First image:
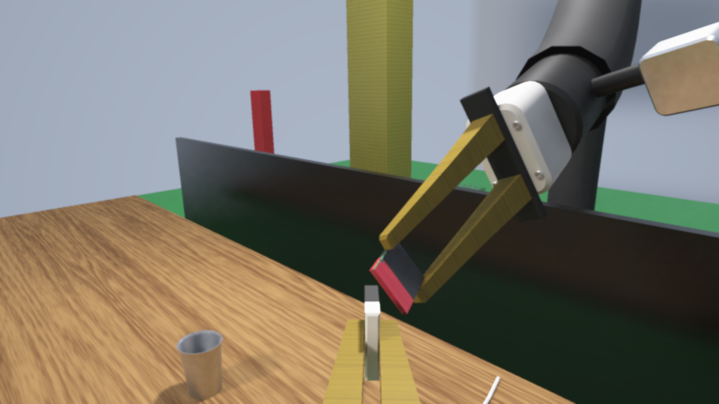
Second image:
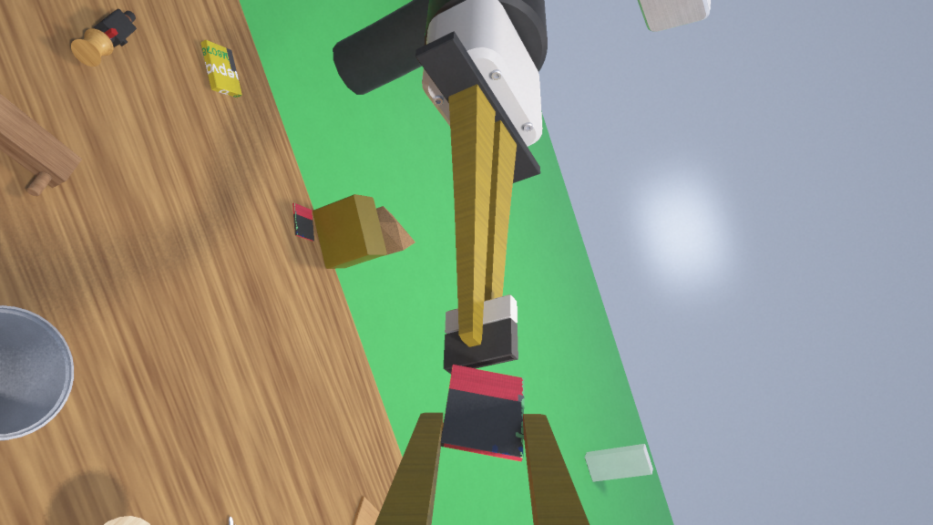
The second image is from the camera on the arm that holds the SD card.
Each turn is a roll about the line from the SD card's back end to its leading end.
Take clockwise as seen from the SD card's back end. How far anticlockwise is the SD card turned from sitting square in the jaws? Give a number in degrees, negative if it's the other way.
-10.4
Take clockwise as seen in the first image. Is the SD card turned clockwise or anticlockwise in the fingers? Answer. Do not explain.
Anticlockwise
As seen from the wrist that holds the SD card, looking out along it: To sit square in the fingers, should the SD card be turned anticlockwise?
Yes
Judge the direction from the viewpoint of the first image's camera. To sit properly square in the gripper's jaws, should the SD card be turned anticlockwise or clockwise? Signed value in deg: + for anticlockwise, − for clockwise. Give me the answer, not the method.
-10.4
